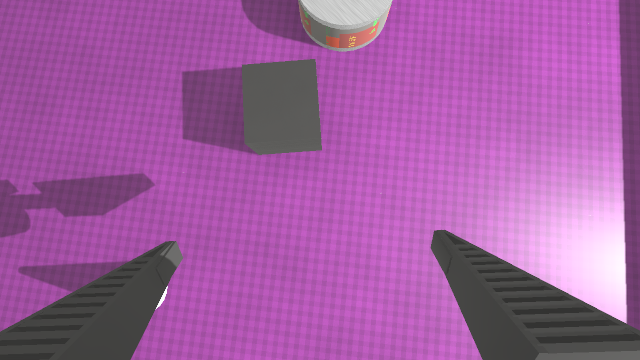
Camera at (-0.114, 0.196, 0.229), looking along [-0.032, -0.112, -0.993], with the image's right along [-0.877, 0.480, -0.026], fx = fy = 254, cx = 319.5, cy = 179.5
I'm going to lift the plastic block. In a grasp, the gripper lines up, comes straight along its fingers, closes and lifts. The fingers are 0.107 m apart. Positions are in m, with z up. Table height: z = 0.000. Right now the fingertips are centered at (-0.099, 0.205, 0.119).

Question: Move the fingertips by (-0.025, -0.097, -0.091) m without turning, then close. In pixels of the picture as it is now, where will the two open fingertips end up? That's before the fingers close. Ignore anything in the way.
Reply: (221, 112) and (350, 105)

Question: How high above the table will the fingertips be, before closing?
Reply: 0.027 m

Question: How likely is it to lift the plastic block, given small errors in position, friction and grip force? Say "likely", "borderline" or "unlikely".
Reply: likely

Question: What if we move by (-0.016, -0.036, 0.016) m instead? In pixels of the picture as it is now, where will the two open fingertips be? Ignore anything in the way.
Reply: (156, 151) and (436, 137)

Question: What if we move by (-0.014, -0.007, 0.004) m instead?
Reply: (197, 218) and (457, 206)

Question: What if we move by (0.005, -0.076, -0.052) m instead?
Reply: (171, 138) and (331, 130)

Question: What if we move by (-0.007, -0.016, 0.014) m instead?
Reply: (158, 207) and (440, 195)
